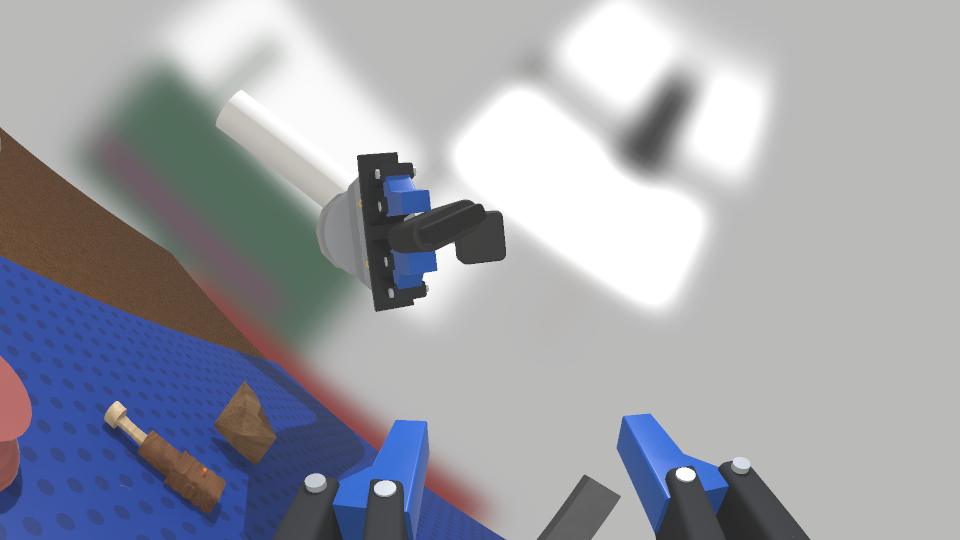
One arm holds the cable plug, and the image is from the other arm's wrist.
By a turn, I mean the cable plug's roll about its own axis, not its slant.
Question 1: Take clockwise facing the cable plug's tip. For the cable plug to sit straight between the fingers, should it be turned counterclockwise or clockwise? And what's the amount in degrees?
Clockwise, 17°
